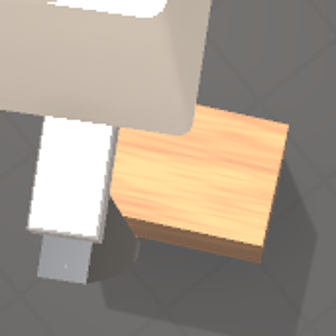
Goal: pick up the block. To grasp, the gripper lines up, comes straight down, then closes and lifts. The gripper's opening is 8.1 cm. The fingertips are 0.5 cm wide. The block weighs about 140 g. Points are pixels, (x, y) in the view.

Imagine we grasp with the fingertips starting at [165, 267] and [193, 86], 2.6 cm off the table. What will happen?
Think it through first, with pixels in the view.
Way in: clear.
The fingers overlap it by 2.9 cm from their tips.
Width at the pads: 5.1 cm
Once gripped, the pads press on it head-on.
Weight: about 140 g
Center of mass: [181, 178], 0.2 cm horizontally from the middle of where it's gripped
The pads can hold that.
Answer: It's held firmly, and lifts cleanly.
